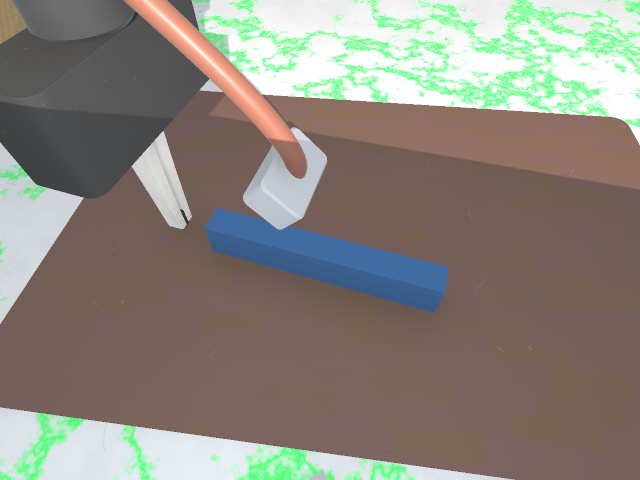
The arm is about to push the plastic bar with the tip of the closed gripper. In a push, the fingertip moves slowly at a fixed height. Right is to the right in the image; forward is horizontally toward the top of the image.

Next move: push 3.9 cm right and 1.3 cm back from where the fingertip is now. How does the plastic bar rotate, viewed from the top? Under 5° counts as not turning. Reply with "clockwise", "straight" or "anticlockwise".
straight
